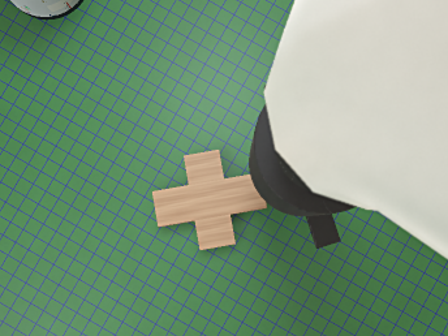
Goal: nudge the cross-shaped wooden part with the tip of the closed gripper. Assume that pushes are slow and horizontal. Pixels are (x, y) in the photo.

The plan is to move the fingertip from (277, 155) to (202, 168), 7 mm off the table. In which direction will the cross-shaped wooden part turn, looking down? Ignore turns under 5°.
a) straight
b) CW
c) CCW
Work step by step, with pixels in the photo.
In the photo, it goes mostly left.
The center of mass is at (209, 200).
The push's line passes above the center of mass.
Pushing left, above the center of mass, turns it counterclockwise.
Answer: c
